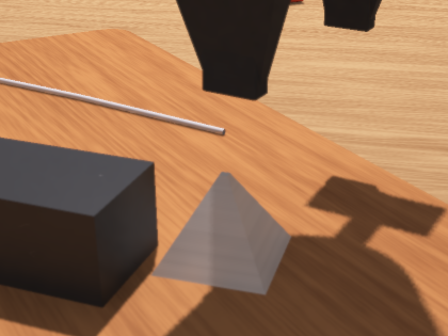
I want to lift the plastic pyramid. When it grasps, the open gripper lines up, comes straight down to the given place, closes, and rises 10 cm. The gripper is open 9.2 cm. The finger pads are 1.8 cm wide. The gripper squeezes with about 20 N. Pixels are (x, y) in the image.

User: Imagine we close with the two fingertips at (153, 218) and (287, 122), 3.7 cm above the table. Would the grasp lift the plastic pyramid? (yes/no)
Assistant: no
